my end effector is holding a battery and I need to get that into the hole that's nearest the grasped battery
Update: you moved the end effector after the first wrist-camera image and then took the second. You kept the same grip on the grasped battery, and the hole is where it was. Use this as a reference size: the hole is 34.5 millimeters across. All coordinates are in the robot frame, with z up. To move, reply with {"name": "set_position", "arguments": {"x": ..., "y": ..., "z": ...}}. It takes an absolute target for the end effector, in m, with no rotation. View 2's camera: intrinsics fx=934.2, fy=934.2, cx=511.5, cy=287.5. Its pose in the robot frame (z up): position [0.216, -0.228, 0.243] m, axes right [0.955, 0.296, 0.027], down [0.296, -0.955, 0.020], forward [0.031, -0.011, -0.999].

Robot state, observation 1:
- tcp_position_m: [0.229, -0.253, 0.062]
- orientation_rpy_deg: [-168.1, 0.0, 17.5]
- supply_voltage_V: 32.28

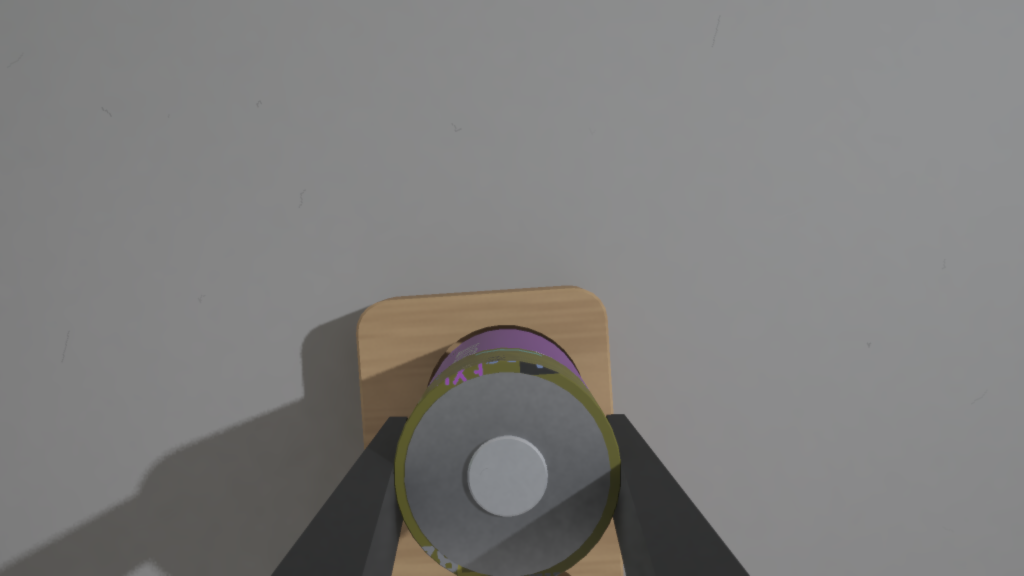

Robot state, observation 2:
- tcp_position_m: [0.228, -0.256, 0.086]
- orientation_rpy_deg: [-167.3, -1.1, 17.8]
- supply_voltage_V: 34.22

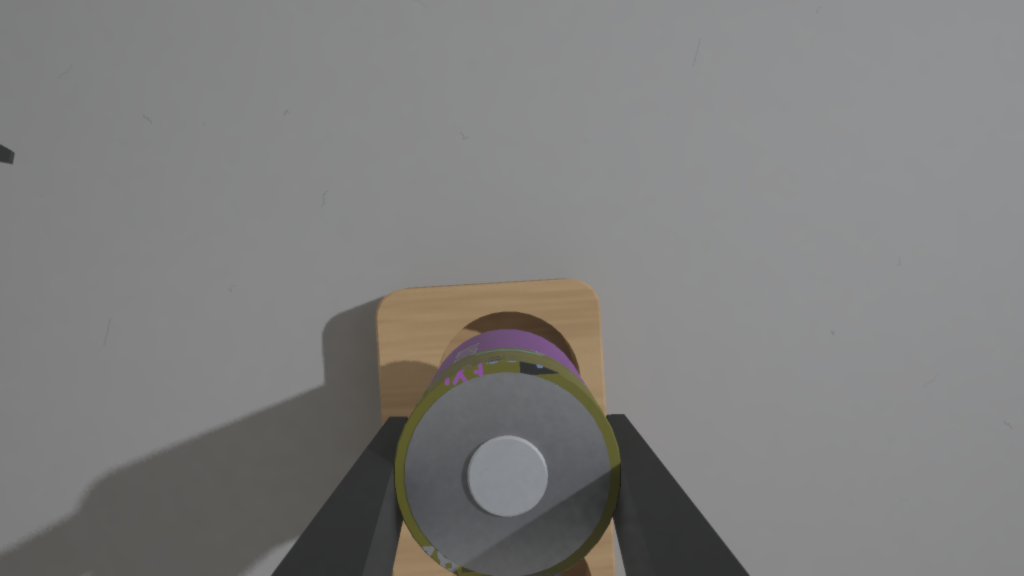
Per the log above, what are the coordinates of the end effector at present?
[0.228, -0.256, 0.086]
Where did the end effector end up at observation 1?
[0.229, -0.253, 0.062]
